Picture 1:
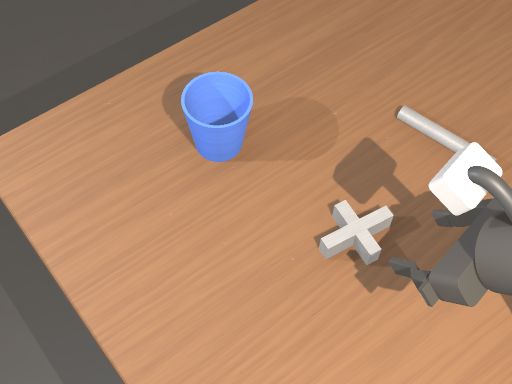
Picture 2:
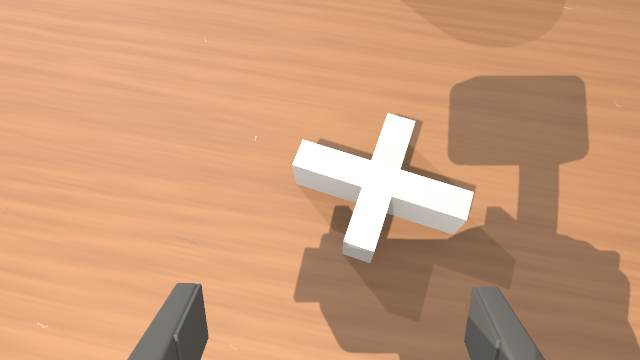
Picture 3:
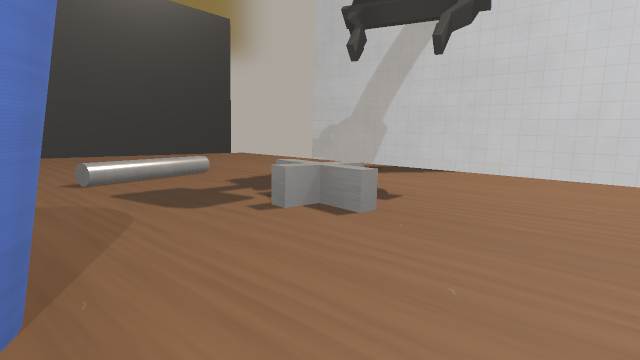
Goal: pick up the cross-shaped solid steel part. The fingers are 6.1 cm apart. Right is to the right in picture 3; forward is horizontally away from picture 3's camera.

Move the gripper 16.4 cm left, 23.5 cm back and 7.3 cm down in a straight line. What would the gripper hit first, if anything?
The cup
